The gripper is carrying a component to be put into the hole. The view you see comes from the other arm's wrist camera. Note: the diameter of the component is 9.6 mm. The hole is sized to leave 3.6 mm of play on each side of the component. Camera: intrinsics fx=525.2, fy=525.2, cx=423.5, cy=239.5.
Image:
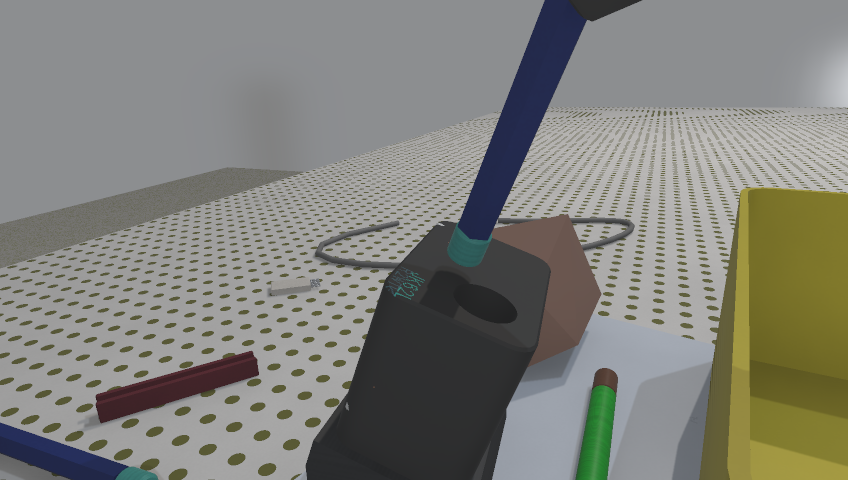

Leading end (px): (463, 256)
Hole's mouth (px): (485, 302)
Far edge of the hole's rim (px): (489, 288)
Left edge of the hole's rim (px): (453, 289)
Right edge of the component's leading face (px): (476, 262)
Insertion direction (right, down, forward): [-0.31, 0.87, 0.39]
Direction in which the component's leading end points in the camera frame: [-0.24, 0.72, 0.65]
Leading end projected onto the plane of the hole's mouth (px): (457, 272)
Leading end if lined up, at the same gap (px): (492, 286)
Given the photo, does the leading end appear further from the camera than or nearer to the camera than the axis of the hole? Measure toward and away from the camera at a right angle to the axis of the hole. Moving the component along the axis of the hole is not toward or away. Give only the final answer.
Further
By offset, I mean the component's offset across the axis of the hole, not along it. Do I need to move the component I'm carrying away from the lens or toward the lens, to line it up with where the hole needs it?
I need to move it toward the lens.
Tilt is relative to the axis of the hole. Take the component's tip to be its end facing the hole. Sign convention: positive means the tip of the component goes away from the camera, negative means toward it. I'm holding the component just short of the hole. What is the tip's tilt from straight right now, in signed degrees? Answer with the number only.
17
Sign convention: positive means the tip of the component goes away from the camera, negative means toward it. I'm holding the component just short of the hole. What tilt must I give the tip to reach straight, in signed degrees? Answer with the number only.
-17
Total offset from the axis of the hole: 1.40 cm
